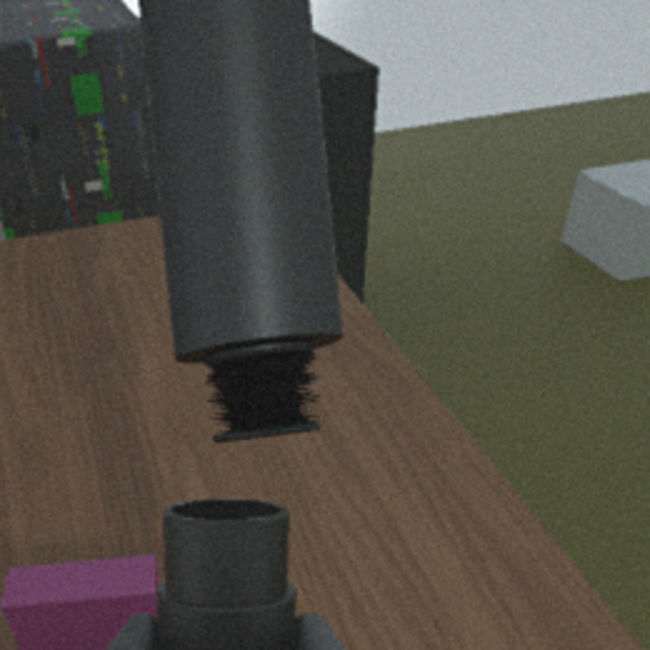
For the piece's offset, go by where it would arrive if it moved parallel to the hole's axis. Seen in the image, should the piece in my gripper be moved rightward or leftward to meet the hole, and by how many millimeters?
Leftward, 6.0 mm
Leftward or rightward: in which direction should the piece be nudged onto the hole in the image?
Leftward
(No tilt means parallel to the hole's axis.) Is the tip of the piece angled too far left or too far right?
Too far right
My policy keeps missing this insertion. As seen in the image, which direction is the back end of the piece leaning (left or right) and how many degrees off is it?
Left, 7 degrees
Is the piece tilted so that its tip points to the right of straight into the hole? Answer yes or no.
yes
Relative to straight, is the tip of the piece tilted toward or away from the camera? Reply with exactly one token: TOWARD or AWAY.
TOWARD
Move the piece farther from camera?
Yes
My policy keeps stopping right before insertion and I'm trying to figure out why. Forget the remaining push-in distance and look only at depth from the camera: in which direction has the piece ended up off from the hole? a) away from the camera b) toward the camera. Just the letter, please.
b
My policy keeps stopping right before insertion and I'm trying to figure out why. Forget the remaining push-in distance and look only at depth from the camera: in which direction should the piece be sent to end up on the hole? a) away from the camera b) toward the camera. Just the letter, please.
a
